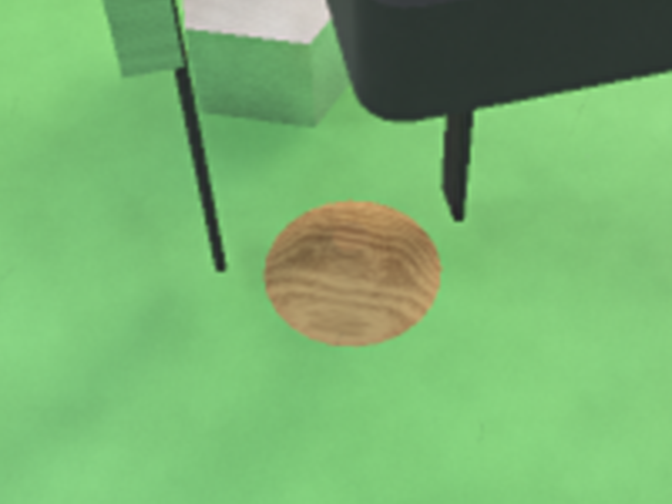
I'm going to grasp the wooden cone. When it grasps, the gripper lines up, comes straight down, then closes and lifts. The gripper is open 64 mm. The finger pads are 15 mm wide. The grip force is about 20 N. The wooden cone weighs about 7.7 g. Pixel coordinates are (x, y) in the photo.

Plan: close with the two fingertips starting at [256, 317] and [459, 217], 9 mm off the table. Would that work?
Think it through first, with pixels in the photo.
Way in: clear.
The fingers overlap it by 7 mm from their tips.
They meet a corner or a slope.
That's too steep for friction to hold.
Answer: No.
